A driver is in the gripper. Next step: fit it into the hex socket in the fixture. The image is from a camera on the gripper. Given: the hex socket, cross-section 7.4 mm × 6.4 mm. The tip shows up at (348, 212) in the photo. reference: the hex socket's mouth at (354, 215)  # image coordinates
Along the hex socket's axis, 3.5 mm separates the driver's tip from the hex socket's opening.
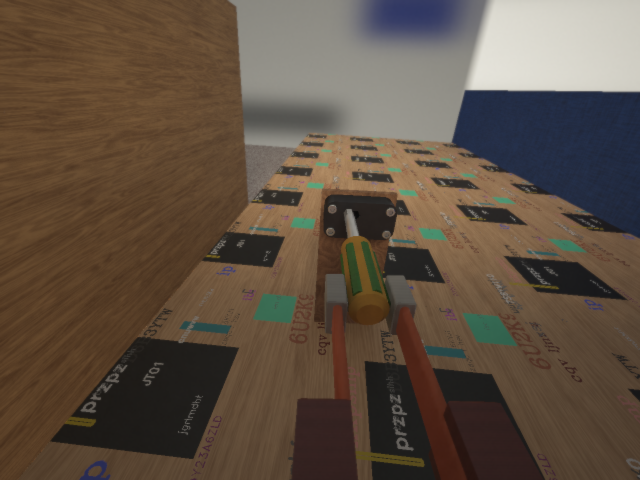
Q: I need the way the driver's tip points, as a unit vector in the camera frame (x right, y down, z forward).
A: [0.00, -0.48, 0.88]
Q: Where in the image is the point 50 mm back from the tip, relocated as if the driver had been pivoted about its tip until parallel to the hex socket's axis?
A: (355, 246)
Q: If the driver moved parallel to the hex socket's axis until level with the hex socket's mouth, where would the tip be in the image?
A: (348, 210)
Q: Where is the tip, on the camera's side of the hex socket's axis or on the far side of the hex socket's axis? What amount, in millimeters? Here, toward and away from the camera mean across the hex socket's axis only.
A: camera's side, 4.8 mm
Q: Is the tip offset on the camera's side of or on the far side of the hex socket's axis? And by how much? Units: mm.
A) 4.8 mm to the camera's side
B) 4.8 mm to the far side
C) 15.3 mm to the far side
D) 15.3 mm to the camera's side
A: A
